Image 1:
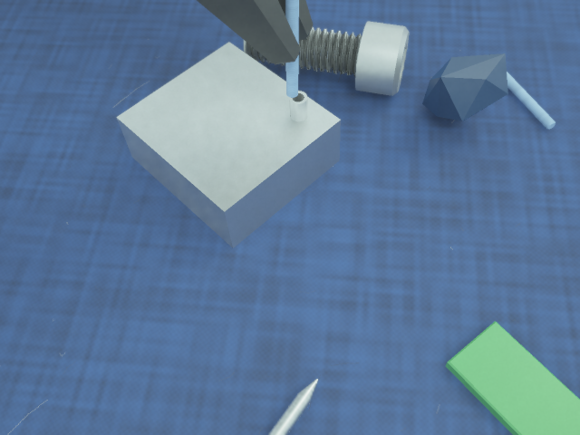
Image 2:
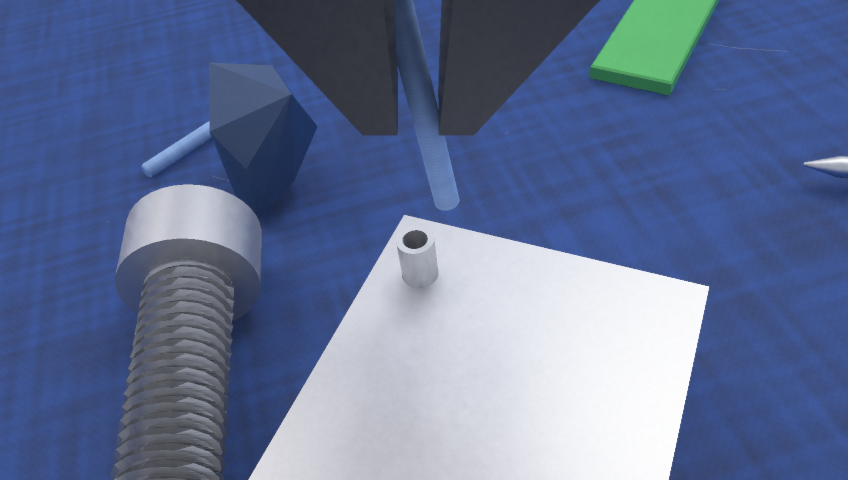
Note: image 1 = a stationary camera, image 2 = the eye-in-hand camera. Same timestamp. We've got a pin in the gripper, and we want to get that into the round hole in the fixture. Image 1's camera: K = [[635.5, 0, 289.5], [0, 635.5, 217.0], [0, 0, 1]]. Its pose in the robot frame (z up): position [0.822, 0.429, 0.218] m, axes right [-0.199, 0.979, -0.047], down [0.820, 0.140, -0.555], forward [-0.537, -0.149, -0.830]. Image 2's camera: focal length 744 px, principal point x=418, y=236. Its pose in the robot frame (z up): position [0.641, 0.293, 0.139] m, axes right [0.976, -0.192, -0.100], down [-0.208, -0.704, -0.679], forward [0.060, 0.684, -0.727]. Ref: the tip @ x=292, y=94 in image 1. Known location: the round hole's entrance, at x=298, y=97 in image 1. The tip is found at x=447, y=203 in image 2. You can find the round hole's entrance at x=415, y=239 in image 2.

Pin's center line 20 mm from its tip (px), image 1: x=292, y=50
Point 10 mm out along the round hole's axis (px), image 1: x=297, y=78
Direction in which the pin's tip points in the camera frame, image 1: [0.00, 0.63, 0.77]
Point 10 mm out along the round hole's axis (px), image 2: x=409, y=201
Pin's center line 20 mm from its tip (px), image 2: x=425, y=116
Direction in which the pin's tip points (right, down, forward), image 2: [0.20, 0.67, 0.71]
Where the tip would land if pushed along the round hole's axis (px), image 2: x=450, y=234
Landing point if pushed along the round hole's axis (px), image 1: x=293, y=109

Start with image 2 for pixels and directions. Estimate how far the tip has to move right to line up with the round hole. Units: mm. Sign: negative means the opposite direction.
-6.8

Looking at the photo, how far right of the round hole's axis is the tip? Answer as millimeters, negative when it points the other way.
6.8

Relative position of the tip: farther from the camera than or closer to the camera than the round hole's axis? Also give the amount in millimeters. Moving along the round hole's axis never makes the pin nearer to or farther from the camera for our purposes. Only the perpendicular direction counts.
0.1 mm farther

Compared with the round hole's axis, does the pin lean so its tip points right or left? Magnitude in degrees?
6° right

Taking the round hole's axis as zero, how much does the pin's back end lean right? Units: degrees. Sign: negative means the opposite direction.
-6

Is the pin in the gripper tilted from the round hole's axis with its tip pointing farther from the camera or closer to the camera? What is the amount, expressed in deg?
1° closer

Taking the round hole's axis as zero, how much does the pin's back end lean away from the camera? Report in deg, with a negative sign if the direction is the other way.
1

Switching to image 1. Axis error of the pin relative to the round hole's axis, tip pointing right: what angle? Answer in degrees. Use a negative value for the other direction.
-3

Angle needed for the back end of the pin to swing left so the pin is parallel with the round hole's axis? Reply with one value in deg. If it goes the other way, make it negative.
3
